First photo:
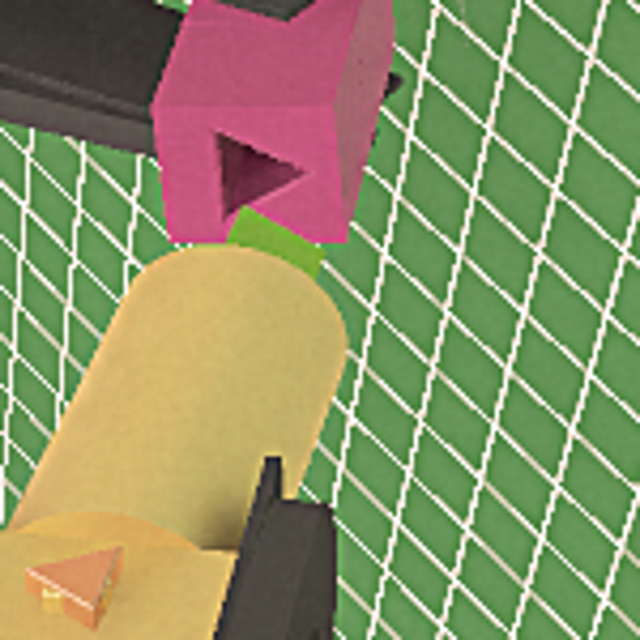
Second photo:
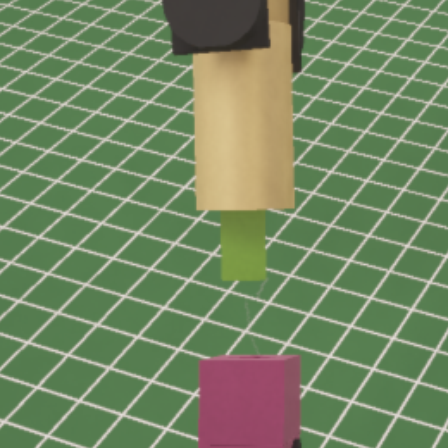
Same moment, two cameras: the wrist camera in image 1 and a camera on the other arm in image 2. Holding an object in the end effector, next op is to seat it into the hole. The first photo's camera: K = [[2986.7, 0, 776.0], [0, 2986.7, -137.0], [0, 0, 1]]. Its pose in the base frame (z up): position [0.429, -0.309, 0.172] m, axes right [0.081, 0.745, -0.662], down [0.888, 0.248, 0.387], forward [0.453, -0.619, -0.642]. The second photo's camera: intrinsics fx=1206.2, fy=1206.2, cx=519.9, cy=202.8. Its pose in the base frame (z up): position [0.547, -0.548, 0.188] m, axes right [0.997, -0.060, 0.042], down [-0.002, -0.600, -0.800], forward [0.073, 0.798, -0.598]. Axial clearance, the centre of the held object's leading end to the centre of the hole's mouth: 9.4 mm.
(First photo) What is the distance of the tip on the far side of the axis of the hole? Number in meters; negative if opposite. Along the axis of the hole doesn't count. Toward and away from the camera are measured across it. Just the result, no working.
-0.0022
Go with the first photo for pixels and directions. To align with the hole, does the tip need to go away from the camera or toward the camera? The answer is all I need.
Away
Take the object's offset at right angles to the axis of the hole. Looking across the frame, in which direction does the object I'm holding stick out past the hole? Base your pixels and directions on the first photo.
To the right.
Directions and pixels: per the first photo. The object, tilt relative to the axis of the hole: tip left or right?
Right
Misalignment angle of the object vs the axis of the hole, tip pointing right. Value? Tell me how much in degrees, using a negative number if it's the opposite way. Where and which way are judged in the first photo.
5
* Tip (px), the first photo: [272, 246]
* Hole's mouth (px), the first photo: [250, 175]
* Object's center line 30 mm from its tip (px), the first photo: [121, 588]
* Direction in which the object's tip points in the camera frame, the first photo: [0.10, -0.44, 0.89]
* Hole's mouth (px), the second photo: [251, 357]
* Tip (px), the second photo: [247, 279]
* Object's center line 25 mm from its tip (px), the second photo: [243, 78]
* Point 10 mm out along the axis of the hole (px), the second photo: [252, 274]
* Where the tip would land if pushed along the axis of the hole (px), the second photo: [246, 356]
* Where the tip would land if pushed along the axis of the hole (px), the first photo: [298, 157]
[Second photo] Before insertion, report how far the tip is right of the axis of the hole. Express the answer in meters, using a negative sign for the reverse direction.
-0.0006
